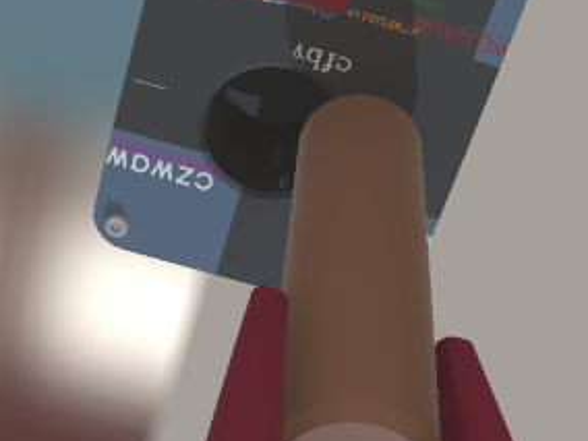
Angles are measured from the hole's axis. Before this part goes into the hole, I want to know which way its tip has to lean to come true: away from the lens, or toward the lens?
Away from the lens
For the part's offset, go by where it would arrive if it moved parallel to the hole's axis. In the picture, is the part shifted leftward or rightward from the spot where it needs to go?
It's shifted rightward.
